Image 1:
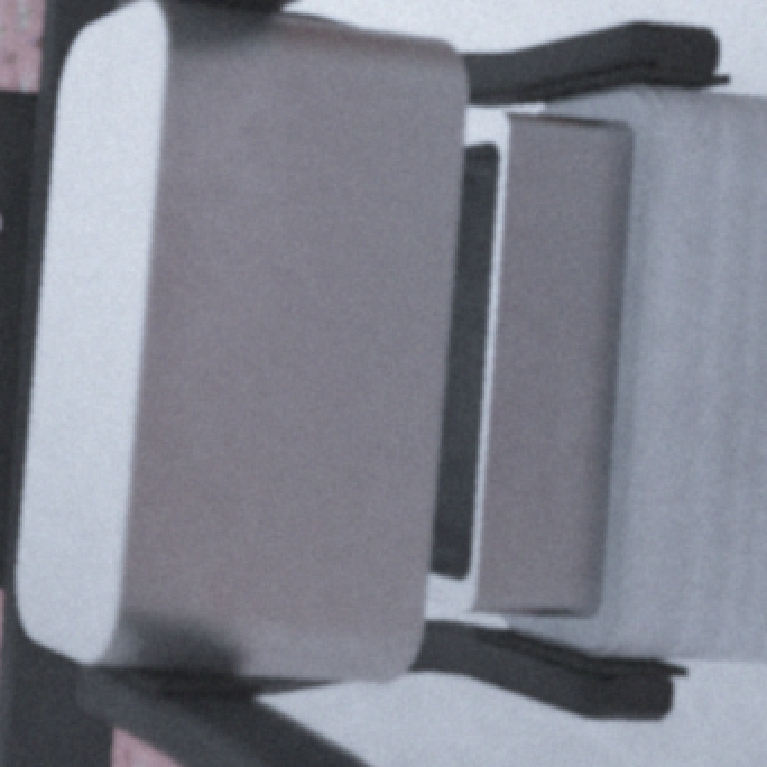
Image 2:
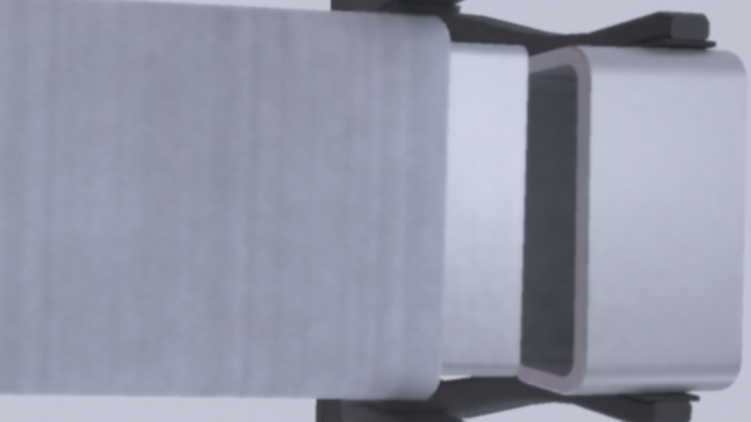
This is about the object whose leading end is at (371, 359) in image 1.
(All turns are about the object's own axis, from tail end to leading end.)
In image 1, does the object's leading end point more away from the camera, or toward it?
Away
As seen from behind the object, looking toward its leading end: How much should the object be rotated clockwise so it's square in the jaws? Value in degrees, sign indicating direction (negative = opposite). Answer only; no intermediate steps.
0
